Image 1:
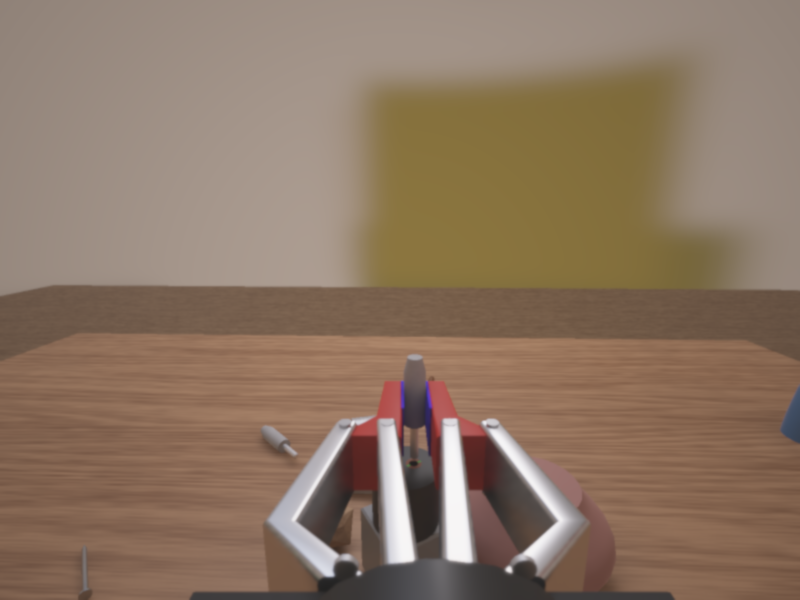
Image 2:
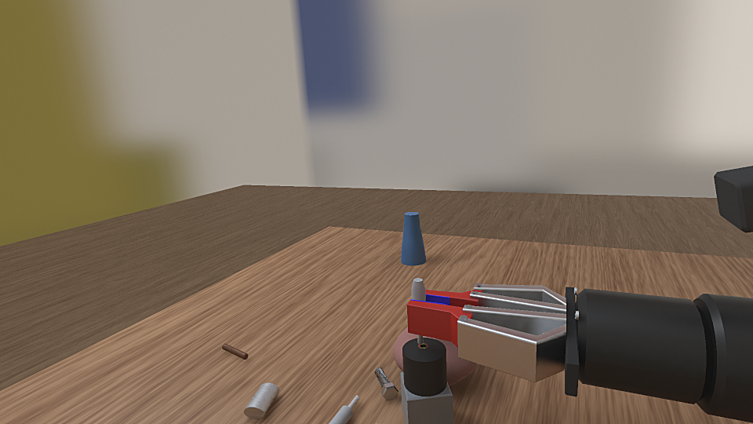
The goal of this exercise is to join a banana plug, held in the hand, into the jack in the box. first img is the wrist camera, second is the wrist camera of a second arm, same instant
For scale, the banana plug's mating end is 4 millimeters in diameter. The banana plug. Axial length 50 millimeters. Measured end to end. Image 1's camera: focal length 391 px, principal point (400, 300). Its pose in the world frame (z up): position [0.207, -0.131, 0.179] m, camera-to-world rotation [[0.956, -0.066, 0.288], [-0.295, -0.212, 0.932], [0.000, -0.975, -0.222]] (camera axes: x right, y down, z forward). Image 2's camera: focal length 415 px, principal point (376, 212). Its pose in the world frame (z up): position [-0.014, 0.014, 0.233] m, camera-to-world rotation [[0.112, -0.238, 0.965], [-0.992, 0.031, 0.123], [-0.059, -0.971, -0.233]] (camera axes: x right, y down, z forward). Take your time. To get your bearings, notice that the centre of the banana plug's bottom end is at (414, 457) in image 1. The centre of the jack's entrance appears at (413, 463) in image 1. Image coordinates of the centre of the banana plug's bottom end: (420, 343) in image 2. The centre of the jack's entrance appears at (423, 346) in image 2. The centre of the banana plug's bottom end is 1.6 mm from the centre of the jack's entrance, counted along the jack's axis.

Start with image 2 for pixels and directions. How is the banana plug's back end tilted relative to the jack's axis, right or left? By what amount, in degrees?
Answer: 0 degrees

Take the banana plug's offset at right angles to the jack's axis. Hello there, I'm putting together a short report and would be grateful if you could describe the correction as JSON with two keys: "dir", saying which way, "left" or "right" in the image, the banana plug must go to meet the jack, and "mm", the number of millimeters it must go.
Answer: {"dir": "right", "mm": 1.9}

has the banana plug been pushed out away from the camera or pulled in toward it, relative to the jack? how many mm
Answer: pushed out away from the camera, 0.9 mm

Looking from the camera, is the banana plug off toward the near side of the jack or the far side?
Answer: Far side
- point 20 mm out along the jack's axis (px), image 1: (414, 424)
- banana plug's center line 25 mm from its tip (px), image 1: (414, 409)
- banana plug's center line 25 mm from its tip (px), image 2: (419, 312)
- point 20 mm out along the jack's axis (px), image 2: (422, 321)
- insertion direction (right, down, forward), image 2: [0.06, 0.97, 0.23]
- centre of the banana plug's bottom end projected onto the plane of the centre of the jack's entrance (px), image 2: (420, 345)
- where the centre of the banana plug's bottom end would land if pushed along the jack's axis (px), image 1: (414, 460)

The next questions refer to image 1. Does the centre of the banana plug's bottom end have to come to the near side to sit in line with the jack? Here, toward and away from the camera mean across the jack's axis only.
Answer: yes

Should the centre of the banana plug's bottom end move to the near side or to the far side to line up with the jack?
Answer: near side
